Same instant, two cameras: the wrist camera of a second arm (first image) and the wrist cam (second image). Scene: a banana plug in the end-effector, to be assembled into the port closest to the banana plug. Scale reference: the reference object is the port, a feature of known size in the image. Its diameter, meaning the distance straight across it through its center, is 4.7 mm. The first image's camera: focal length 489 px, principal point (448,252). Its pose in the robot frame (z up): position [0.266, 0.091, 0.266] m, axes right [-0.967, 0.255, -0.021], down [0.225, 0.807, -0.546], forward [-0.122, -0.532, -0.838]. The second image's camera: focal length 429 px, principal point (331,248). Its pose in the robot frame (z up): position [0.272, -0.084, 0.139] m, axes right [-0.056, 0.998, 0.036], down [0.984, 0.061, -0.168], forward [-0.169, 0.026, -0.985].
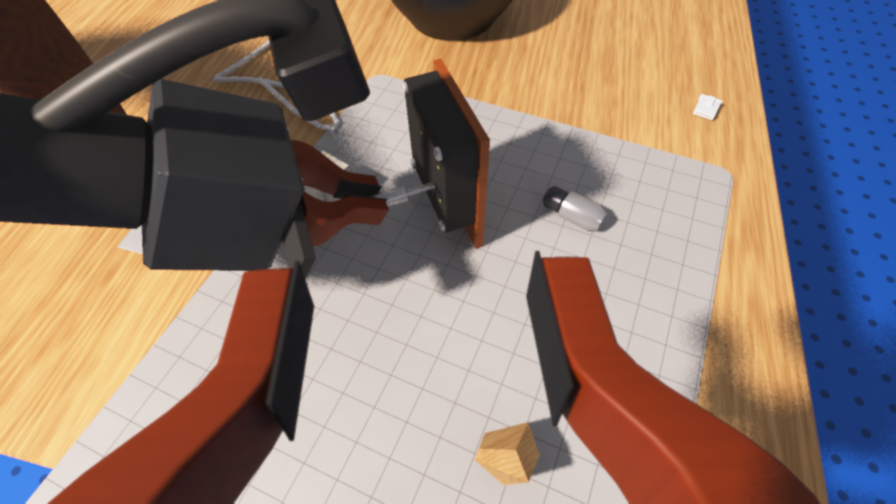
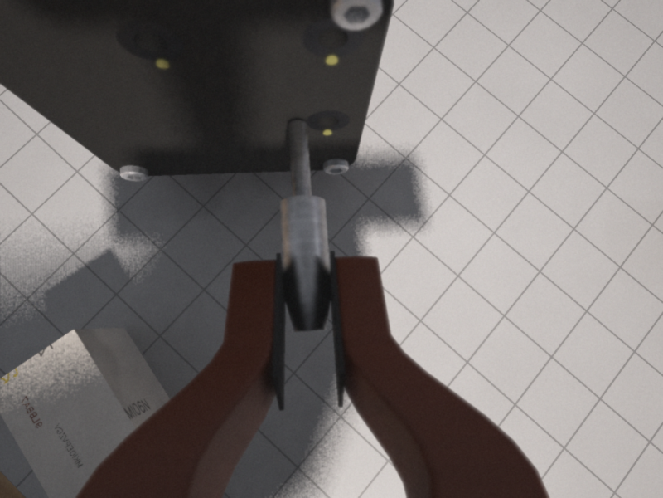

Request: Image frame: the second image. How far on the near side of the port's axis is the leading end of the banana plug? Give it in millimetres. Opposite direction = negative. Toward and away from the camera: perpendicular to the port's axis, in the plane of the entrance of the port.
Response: 2

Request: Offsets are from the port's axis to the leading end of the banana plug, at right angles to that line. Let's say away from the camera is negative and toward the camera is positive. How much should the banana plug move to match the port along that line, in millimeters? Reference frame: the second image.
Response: -2 mm

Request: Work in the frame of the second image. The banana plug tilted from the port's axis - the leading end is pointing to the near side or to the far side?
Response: far side

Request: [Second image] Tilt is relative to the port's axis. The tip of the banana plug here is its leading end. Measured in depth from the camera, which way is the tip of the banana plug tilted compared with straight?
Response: Away from the camera

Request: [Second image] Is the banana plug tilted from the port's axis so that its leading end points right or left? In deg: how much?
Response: 1 degree left

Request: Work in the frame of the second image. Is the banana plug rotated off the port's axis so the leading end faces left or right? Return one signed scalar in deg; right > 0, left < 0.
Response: -1
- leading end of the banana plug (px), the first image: (434,185)
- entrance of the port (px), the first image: (440,194)
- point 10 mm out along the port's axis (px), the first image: (423,199)
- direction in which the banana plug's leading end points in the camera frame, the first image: [0.93, -0.30, 0.23]
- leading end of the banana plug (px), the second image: (297,122)
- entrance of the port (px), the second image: (328,121)
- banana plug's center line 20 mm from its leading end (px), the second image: (302,212)
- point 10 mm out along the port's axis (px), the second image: (330,165)
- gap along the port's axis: 1 mm
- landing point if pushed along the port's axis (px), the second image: (297,119)
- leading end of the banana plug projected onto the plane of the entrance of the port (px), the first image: (436,184)
